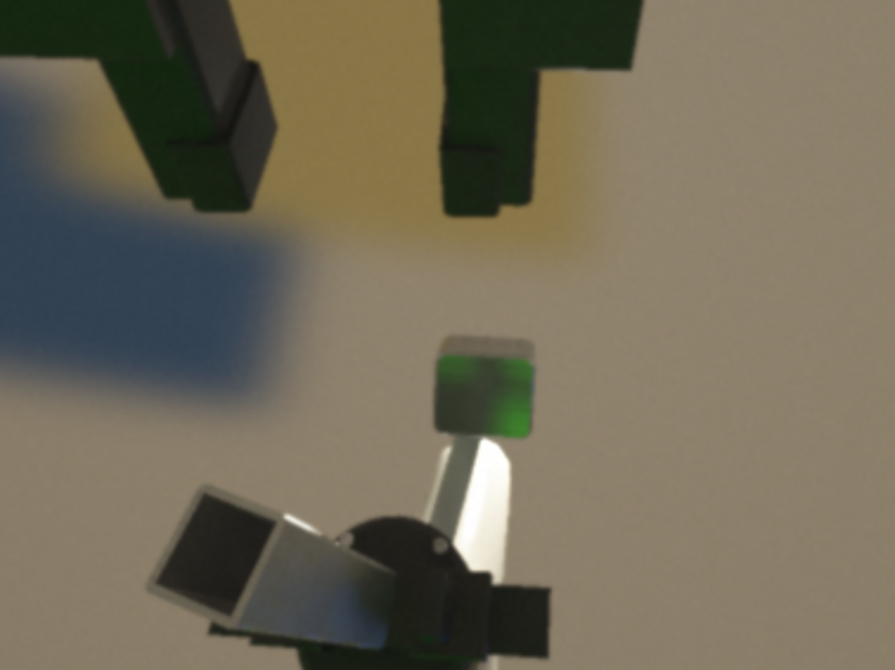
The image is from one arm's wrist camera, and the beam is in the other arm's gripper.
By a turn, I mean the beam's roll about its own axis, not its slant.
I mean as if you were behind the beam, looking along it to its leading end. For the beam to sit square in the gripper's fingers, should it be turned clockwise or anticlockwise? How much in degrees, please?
16° clockwise
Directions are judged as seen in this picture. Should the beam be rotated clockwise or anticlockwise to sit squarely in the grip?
anticlockwise
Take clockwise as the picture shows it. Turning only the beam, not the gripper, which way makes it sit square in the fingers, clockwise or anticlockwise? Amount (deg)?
16° anticlockwise
